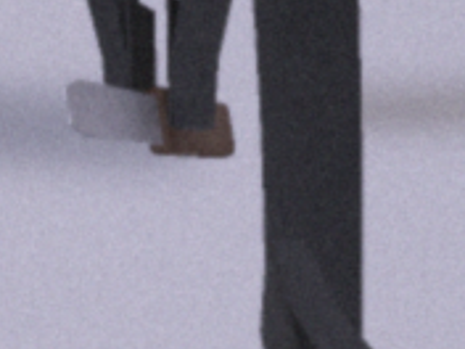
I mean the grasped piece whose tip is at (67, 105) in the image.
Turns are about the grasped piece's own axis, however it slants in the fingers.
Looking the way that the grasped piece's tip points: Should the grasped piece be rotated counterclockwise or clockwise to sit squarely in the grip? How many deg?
9° counterclockwise
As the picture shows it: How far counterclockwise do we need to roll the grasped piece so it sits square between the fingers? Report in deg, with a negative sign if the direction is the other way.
-9
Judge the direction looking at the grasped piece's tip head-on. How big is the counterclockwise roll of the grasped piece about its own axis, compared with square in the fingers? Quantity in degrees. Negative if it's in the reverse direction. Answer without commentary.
9
